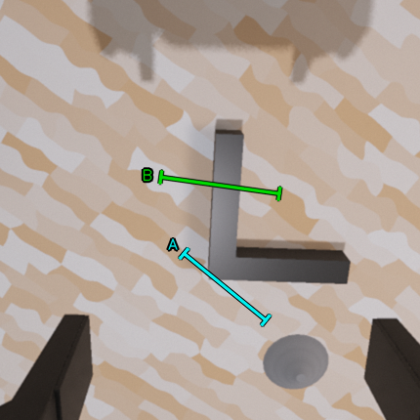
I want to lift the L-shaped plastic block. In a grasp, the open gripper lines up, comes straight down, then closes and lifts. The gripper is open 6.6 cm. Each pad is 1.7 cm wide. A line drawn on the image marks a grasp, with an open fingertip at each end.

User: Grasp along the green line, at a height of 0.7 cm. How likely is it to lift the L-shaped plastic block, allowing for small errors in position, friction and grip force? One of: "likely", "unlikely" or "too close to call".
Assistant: likely
